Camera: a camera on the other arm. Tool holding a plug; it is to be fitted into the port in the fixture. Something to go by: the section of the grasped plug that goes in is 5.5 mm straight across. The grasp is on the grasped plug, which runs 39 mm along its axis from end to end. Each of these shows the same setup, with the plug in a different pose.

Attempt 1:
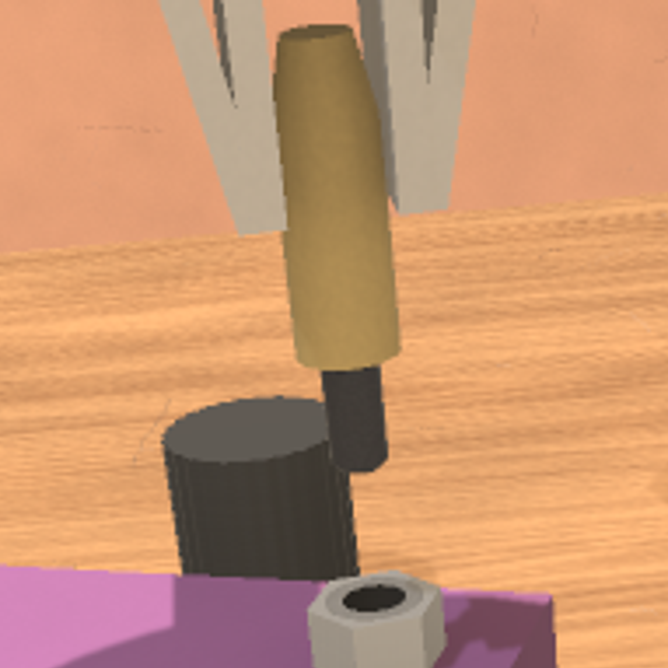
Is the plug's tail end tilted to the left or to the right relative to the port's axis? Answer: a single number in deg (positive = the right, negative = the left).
0

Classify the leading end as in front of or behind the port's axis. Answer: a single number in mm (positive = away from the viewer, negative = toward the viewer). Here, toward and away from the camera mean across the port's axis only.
0.0

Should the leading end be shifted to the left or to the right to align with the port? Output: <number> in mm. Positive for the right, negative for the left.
0.0

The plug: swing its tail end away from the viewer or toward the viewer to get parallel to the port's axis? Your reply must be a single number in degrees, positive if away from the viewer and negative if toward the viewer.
0

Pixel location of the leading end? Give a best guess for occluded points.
(360, 466)

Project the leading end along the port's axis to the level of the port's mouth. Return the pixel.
(374, 598)

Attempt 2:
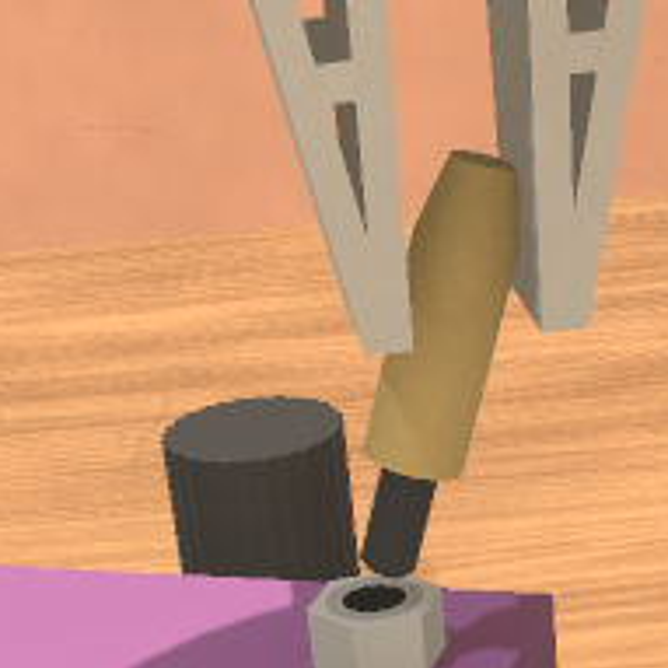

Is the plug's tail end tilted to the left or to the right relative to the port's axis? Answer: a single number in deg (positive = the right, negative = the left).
18

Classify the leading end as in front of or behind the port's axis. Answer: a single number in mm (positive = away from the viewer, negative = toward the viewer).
-1.1

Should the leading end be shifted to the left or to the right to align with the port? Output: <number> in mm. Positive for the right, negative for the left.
-1.4

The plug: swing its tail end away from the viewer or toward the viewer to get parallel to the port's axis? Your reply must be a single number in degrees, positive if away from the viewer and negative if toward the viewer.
-3

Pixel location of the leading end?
(386, 569)

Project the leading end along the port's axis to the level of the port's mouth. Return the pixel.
(389, 601)

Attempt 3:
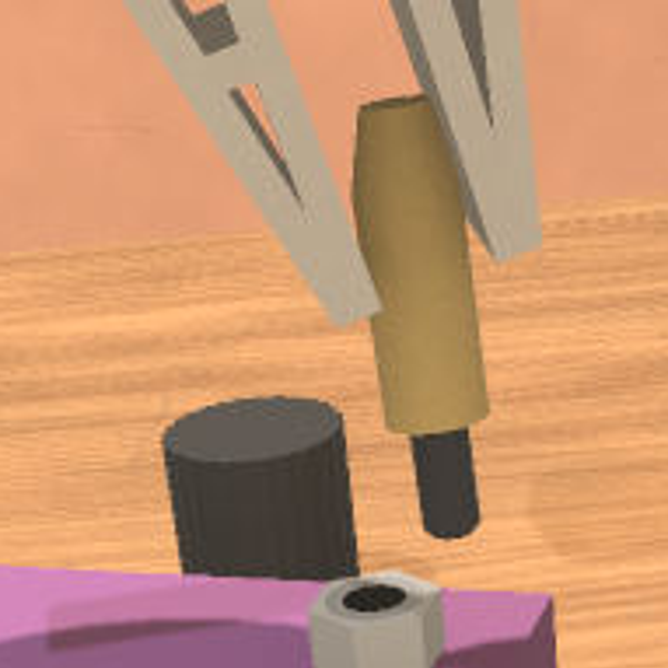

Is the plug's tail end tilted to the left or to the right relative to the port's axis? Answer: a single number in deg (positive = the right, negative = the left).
-3

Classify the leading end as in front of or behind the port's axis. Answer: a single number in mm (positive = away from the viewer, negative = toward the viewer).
-2.9

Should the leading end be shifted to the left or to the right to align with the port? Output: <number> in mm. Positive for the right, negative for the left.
-8.0

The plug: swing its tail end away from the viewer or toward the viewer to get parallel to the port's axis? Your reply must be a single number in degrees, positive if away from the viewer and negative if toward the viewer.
-5

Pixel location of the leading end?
(453, 532)

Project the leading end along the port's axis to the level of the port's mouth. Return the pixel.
(458, 603)

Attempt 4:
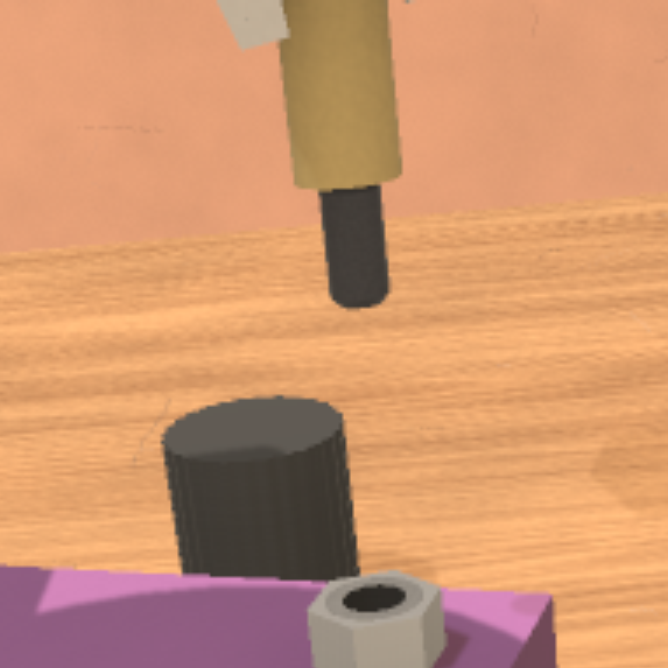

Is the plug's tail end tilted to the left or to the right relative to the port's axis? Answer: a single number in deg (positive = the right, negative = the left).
0

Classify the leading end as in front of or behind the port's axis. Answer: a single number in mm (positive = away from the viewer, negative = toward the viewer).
1.7

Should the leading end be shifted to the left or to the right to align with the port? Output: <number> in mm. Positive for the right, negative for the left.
-1.6

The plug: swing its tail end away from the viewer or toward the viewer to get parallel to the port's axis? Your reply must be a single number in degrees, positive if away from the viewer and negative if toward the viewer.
-4

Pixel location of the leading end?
(361, 303)

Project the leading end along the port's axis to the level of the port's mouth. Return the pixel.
(389, 589)

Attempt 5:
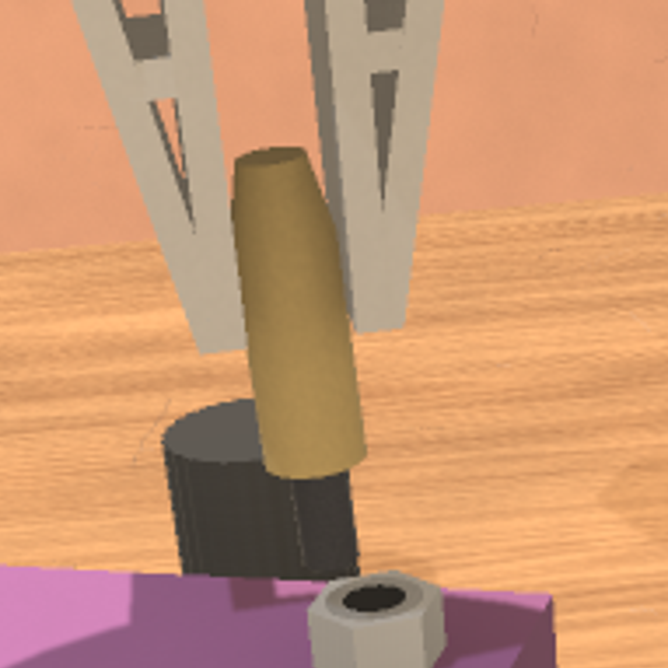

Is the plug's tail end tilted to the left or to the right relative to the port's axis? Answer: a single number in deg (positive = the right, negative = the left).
-2

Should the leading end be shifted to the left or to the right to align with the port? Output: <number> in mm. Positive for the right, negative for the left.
3.7

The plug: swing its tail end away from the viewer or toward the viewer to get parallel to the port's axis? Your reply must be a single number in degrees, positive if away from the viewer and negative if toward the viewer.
0

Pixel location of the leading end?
(332, 565)

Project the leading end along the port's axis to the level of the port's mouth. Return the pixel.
(336, 601)

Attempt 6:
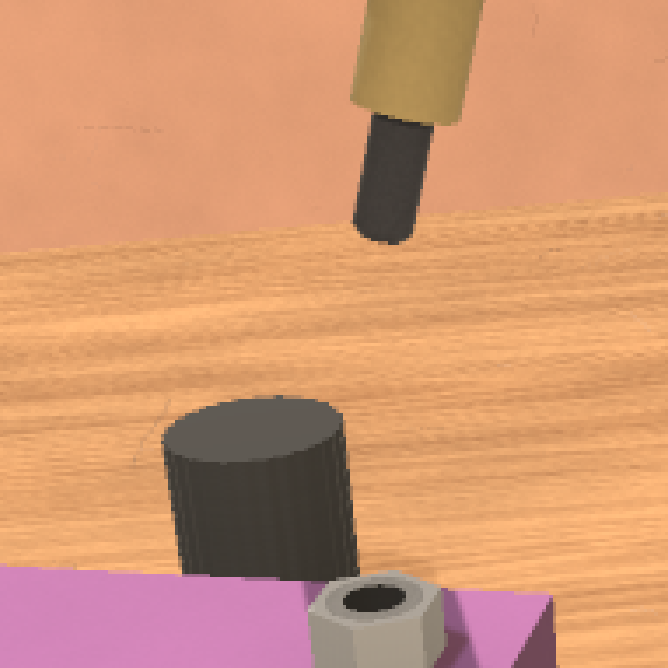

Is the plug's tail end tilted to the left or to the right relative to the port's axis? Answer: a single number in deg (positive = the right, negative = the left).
16

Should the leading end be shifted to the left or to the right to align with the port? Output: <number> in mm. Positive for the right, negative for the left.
-3.9

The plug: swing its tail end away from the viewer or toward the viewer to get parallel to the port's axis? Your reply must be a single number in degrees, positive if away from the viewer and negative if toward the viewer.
-2

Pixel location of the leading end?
(381, 237)

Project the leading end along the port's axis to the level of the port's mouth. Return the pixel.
(414, 594)

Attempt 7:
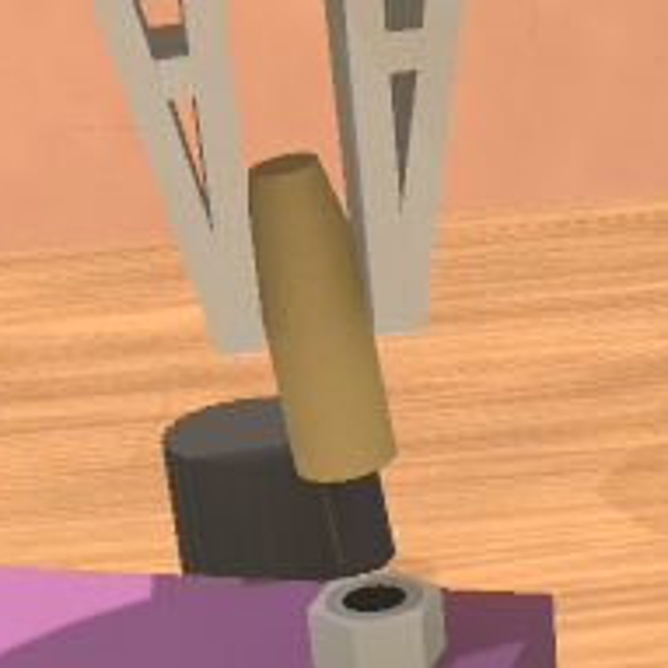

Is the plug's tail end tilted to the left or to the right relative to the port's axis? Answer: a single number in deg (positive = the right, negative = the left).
-6

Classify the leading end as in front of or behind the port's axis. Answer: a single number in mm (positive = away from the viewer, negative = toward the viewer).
1.3

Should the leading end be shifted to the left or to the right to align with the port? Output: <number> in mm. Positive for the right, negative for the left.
0.1

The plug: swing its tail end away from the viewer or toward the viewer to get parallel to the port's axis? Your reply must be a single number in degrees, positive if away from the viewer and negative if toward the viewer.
2

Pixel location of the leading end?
(369, 564)

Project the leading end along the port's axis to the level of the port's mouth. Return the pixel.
(372, 593)

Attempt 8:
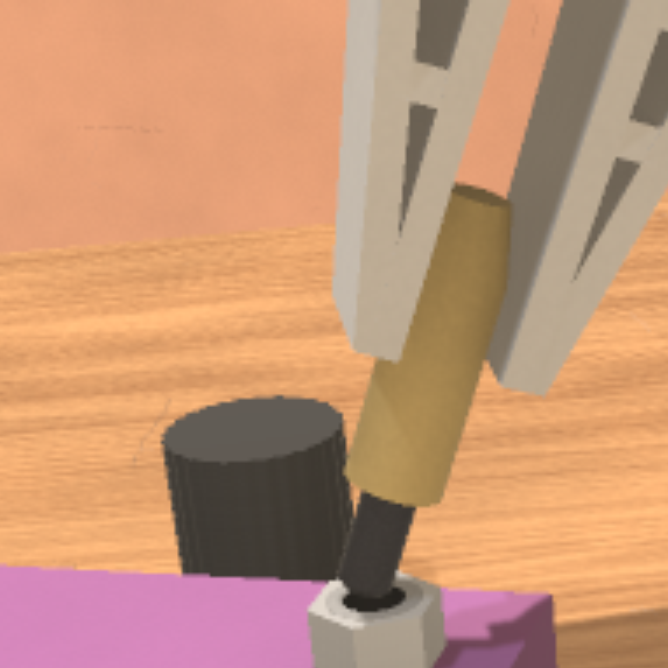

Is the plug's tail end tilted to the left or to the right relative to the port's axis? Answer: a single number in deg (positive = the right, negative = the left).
21

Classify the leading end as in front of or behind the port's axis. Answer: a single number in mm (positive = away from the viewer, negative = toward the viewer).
0.6

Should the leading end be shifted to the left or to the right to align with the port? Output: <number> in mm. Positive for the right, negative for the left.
1.0

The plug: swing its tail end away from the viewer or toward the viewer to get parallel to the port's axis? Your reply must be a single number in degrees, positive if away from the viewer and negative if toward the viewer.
-1

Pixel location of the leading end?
(362, 589)

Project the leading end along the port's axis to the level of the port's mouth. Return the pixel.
(363, 596)
